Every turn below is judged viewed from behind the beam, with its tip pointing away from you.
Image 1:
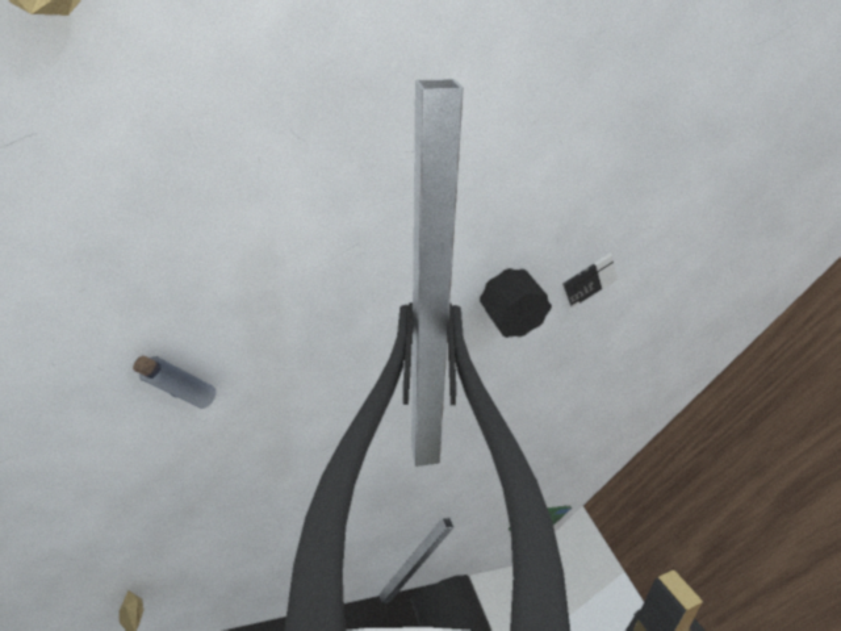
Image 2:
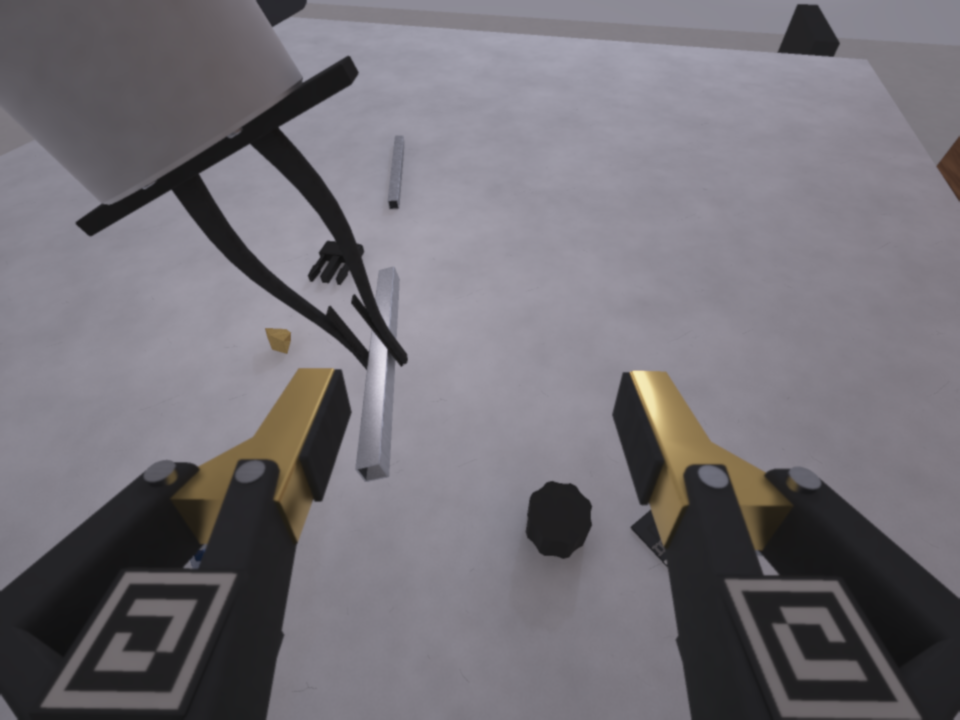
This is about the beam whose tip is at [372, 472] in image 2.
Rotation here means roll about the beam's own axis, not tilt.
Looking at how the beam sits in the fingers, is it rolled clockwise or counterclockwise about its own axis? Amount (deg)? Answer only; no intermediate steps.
counterclockwise, 11°
